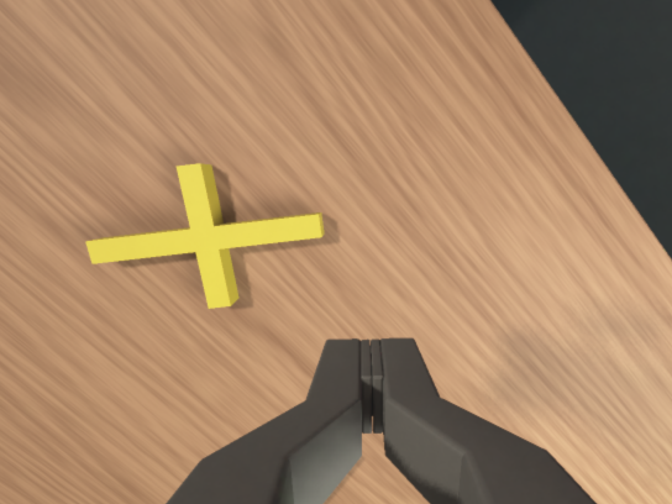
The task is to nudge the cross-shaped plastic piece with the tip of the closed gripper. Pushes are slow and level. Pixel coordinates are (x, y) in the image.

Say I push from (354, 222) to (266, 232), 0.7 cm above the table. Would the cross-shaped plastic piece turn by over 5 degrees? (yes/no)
no
